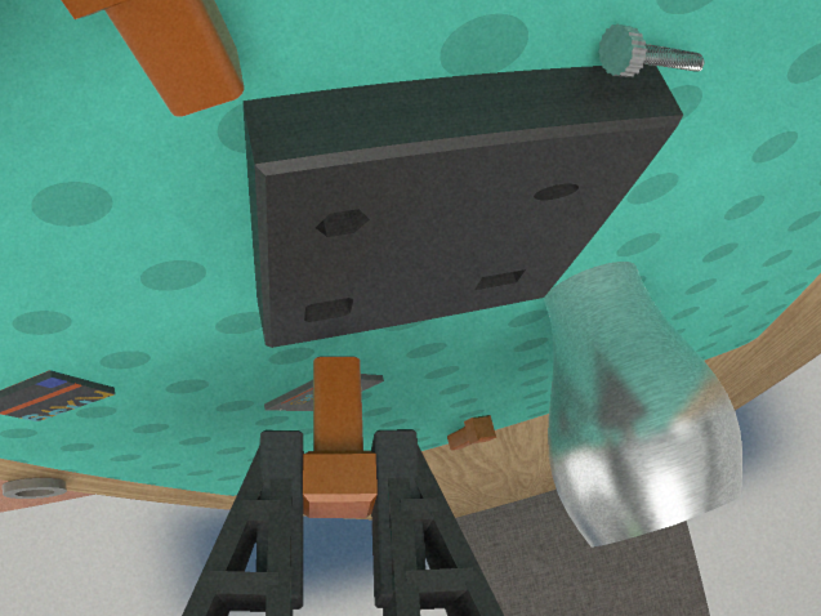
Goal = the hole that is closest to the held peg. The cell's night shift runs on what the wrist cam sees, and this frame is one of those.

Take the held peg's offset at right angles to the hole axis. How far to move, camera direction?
3.9 mm toward the camera.

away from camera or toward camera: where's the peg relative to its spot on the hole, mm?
away from camera, 3.9 mm

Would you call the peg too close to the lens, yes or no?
No

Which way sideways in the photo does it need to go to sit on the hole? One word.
right

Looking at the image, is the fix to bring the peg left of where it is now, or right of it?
The fix is to bring it right.

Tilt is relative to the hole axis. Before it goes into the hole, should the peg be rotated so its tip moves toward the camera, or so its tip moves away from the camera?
It should be rotated so its tip moves toward the camera.

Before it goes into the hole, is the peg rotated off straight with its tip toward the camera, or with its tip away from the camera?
It's rotated with its tip away from the camera.

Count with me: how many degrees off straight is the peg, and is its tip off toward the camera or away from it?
12 degrees, away from the camera.

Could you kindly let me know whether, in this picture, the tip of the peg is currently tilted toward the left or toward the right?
The tip is tilted toward the right.
